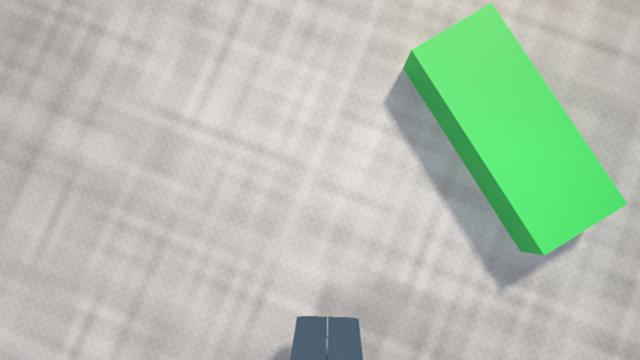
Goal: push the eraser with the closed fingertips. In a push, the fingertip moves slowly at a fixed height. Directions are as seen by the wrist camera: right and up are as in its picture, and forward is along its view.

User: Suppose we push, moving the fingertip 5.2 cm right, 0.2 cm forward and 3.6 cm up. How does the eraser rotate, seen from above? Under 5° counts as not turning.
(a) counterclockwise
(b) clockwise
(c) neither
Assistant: a

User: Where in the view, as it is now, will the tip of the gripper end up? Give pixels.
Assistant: (559, 173)

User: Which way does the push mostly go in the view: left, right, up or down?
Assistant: right

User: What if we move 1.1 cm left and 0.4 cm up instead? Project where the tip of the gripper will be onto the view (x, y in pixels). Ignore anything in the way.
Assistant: (275, 320)

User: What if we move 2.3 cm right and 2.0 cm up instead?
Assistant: (433, 243)
